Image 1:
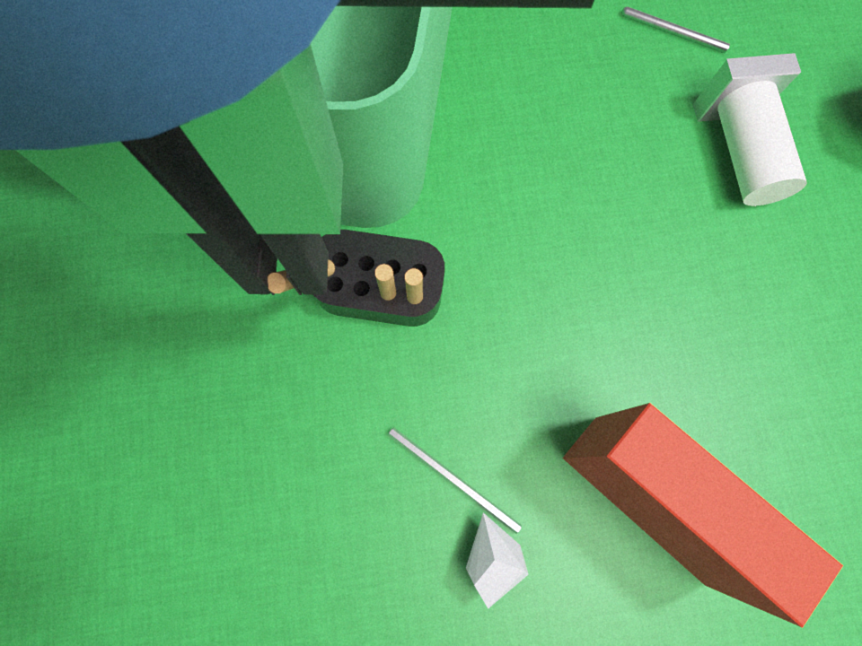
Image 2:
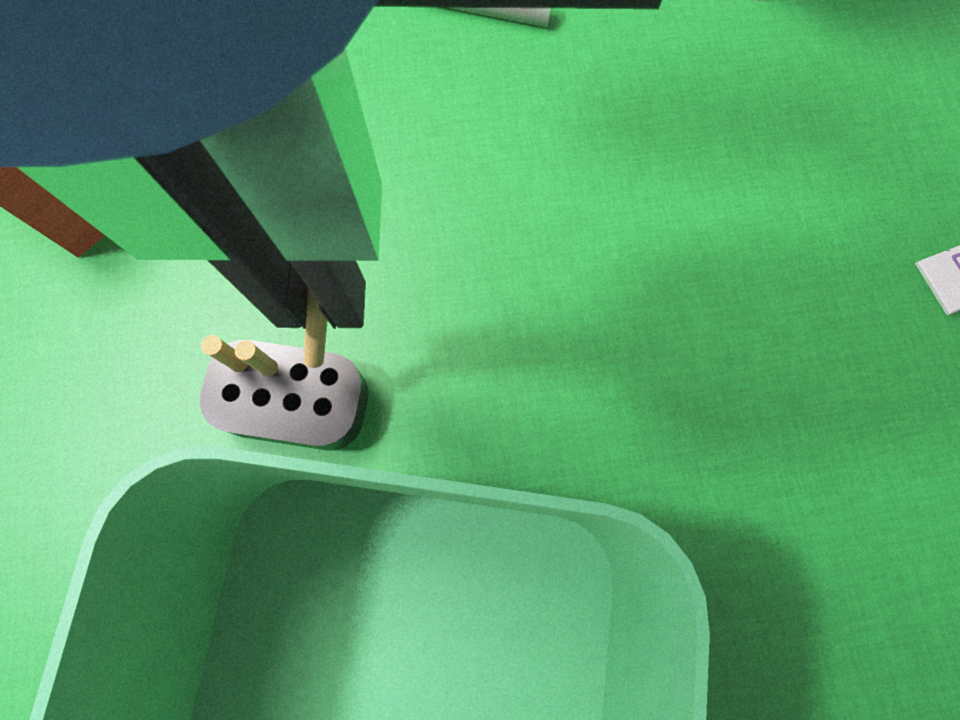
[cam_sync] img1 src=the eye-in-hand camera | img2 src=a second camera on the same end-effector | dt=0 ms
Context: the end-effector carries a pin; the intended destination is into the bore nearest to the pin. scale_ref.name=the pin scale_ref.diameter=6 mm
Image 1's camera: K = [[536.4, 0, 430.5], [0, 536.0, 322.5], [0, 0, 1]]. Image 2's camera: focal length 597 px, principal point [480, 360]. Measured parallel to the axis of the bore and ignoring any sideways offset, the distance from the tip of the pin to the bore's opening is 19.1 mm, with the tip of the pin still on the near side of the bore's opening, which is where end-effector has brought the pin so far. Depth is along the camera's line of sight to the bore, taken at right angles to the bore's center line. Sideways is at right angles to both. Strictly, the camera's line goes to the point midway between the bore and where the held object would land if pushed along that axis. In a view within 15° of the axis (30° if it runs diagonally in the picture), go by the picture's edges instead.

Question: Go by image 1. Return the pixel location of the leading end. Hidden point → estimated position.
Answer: [326, 267]

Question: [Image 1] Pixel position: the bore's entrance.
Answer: [335, 284]

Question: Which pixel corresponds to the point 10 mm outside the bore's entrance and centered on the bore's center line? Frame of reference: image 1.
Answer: [330, 275]

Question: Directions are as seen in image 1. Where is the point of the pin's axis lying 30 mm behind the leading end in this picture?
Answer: [284, 280]

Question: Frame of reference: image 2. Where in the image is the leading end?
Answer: [313, 360]

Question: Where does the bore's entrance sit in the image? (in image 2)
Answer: [329, 376]

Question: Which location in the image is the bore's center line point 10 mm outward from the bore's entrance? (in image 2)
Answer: [321, 369]

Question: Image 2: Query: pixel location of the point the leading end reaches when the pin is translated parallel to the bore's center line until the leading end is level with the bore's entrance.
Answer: [328, 375]

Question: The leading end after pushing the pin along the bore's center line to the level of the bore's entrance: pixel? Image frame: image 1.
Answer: [335, 285]

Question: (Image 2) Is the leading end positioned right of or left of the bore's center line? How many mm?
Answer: left, 0.2 mm

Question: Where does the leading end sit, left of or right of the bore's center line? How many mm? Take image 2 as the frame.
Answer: left, 0.2 mm

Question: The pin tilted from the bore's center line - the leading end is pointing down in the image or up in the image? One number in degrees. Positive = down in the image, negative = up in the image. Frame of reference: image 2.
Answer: 27

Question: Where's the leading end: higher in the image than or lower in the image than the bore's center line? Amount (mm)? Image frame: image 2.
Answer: higher, 0.5 mm

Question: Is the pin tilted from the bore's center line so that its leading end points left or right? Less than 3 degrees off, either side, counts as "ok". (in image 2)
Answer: left
